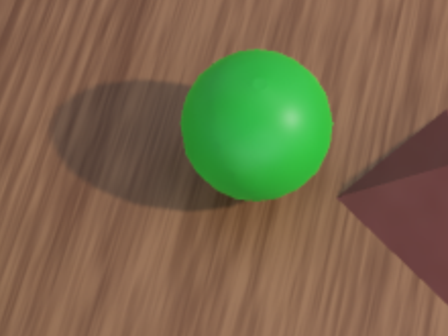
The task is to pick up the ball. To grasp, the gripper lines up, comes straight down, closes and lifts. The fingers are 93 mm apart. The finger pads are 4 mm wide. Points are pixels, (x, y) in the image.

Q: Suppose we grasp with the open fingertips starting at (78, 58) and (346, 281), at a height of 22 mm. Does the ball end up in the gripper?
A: No
